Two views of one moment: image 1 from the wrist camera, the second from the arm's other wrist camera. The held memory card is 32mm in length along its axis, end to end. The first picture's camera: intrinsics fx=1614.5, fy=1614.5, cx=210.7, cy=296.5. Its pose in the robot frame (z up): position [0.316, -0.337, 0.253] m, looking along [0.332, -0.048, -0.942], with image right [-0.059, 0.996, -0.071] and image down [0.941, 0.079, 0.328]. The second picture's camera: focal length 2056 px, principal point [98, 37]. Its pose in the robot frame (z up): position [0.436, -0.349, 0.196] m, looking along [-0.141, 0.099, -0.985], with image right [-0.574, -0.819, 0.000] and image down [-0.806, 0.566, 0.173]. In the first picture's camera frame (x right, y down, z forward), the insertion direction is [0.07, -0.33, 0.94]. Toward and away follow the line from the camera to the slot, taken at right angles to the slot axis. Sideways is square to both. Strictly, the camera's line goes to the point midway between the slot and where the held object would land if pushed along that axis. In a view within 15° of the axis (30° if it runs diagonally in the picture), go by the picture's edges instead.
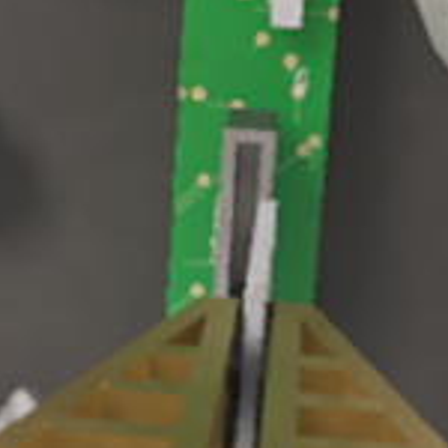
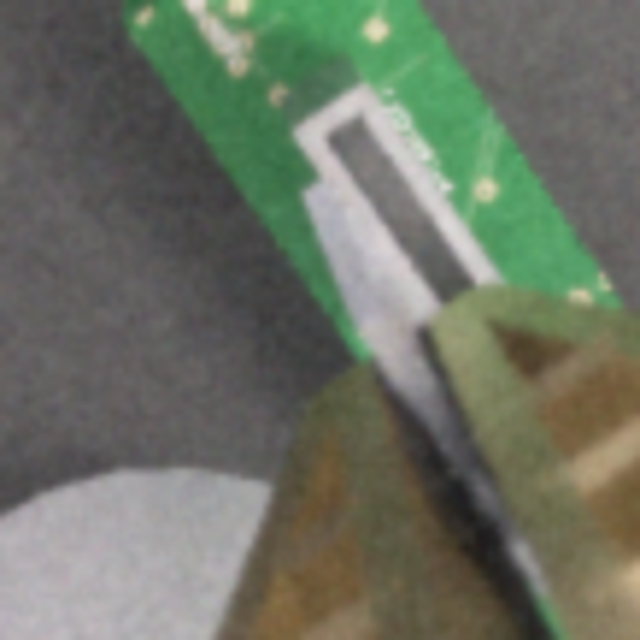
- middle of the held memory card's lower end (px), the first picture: [261, 287]
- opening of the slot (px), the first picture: [243, 229]
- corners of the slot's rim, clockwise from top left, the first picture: [237, 142], [260, 144], [248, 313], [226, 311]
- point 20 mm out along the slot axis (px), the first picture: [235, 273]
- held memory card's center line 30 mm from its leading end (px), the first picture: [250, 371]
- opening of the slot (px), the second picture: [427, 249]
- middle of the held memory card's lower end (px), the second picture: [405, 315]
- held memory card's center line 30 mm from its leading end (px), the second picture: [479, 470]
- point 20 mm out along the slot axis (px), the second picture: [470, 325]
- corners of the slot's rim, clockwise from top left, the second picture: [325, 137], [358, 114], [527, 359], [494, 381]
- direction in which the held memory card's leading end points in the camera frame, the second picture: [0.00, -0.17, 0.98]
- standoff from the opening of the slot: 17.5 mm
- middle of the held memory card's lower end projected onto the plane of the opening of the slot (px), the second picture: [374, 249]
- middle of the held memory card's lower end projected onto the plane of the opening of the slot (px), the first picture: [266, 248]
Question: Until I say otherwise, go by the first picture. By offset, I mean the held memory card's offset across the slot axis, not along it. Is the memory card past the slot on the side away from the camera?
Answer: Yes
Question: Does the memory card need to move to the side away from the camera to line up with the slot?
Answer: No
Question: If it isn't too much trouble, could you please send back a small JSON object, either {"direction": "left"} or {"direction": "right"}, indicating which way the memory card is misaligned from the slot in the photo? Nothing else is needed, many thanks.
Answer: {"direction": "right"}
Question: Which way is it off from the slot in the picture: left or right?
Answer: Right
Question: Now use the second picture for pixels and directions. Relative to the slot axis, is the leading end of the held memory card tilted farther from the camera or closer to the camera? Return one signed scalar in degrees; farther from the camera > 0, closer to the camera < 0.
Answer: 0
